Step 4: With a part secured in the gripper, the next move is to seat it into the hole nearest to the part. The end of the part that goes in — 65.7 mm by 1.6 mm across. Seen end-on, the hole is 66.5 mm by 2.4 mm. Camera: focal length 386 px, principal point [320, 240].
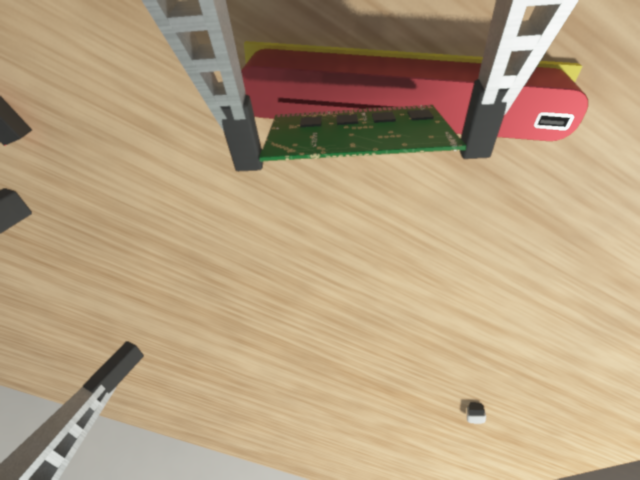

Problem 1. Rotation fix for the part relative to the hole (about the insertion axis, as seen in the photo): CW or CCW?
CW
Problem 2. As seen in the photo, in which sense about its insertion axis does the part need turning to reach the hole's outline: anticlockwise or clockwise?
clockwise
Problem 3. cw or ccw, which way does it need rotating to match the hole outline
cw
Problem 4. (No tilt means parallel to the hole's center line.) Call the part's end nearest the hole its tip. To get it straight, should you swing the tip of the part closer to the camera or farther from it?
closer
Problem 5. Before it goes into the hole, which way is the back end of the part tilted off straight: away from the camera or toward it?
The back end is tilted 10° toward the camera.
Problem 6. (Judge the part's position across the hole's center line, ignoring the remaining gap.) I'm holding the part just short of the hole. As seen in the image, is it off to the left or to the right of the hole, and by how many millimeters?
To the right, 1.3 mm
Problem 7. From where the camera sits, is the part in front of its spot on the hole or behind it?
in front
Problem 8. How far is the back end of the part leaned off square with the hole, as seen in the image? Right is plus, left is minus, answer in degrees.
5°
